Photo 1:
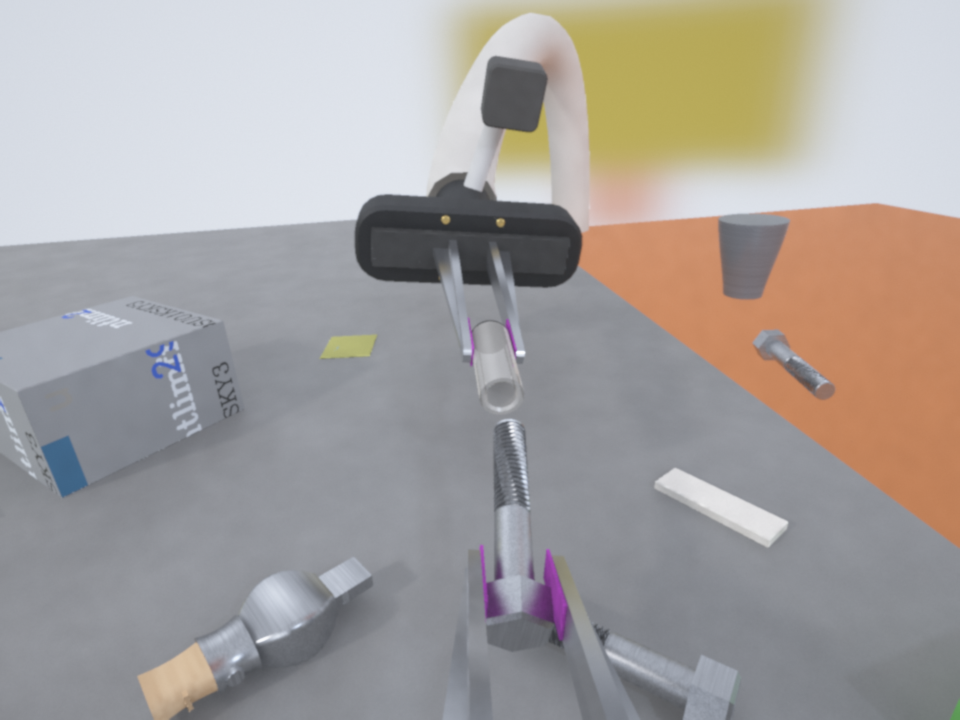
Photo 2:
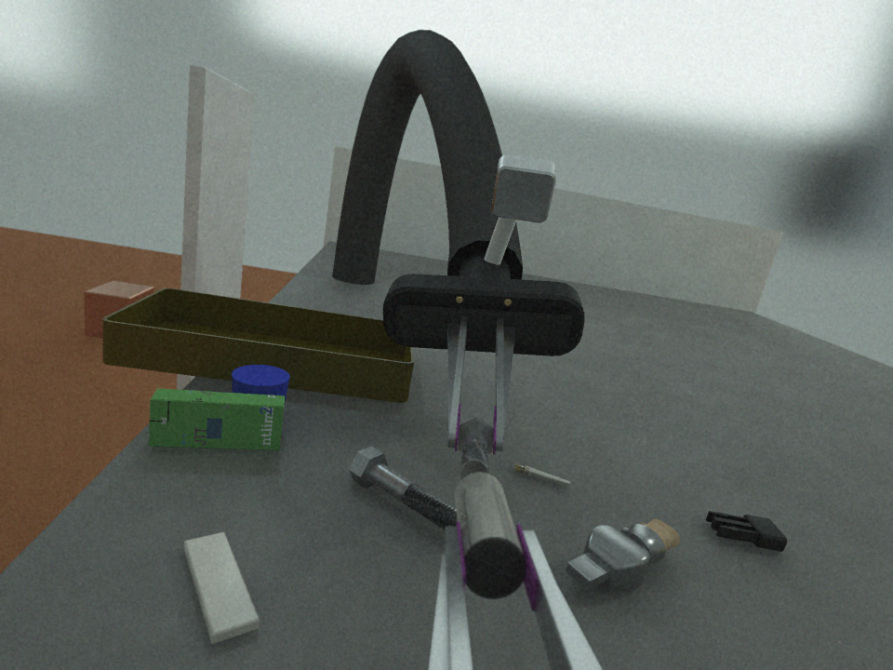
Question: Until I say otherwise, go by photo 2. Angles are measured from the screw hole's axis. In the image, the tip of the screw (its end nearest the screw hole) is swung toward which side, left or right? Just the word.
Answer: left

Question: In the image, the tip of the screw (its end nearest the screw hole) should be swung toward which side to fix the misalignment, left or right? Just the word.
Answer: right

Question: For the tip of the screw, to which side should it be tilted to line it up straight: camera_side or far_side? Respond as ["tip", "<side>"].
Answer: ["tip", "far_side"]

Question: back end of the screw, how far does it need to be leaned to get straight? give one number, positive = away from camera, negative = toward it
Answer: -8°
